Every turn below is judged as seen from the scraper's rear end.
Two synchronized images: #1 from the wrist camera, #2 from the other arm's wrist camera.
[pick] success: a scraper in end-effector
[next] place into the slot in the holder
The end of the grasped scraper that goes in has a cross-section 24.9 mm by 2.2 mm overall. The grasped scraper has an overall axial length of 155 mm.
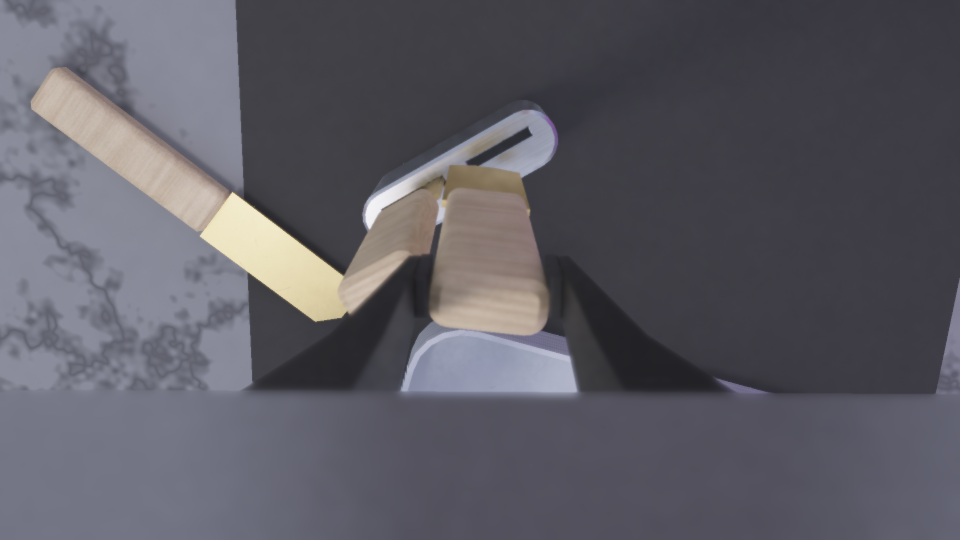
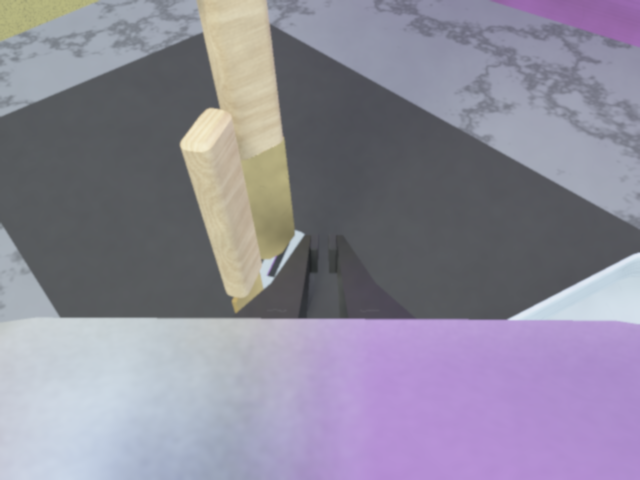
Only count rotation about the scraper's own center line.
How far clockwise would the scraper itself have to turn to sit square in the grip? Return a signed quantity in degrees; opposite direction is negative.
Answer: -6.5
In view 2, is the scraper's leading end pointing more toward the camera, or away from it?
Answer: Away
